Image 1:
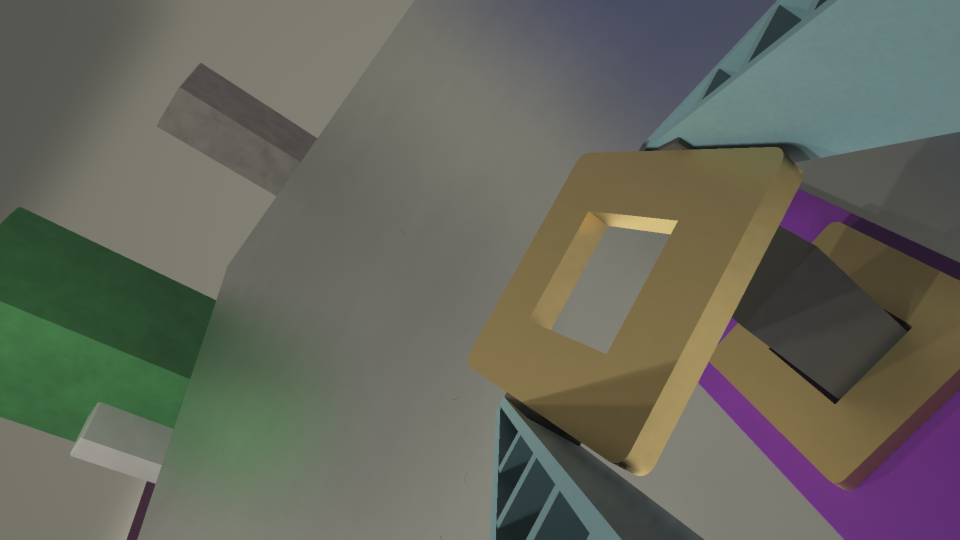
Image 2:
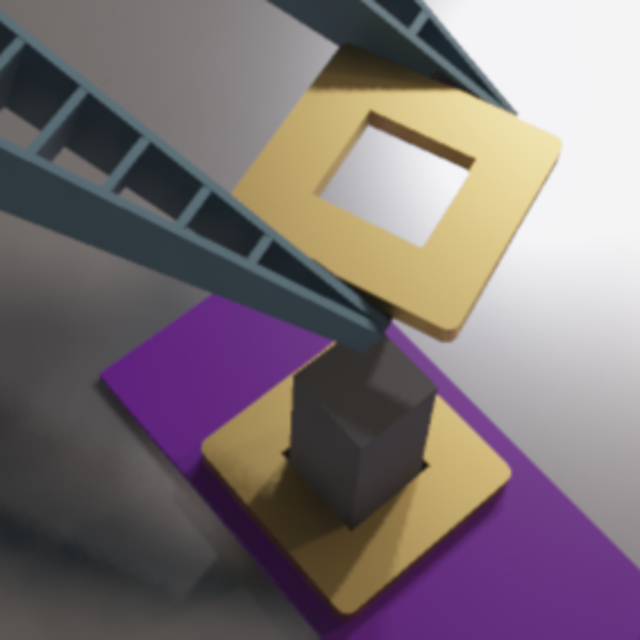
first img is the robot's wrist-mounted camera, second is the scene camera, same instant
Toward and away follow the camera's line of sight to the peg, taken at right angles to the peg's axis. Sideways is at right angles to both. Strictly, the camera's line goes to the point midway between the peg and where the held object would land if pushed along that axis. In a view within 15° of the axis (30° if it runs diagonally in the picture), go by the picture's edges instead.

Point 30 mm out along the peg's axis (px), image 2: [374, 312]
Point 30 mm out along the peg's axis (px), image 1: [666, 197]
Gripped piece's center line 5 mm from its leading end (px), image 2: [394, 178]
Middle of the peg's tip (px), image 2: [365, 381]
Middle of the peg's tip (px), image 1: [747, 265]
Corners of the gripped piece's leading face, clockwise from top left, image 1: [598, 167], [810, 168], [647, 483], [484, 373]
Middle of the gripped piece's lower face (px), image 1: [617, 289]
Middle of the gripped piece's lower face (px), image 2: [393, 192]

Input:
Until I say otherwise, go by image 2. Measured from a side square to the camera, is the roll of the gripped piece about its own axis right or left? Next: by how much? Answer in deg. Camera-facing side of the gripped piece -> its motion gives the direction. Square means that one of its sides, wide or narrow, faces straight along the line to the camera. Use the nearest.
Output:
22° left
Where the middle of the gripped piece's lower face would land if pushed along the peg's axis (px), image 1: [730, 367]

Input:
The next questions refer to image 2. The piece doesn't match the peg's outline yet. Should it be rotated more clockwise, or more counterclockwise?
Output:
It should be rotated more clockwise.

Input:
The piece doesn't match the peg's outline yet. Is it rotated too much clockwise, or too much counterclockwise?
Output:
It's rotated too much counterclockwise.

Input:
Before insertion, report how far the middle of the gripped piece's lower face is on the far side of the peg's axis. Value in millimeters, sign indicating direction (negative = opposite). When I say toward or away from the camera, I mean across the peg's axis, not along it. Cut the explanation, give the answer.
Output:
+25.8

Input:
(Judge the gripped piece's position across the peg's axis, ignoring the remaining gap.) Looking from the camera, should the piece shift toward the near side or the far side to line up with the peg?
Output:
Near side
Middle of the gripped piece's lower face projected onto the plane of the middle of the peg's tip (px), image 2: [381, 282]

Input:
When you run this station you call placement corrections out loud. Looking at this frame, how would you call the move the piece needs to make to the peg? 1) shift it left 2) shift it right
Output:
1

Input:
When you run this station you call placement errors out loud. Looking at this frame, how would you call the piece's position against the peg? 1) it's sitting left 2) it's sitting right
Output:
2
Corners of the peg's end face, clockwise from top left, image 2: [292, 375], [369, 317], [438, 387], [361, 448]
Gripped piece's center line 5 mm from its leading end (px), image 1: [600, 277]
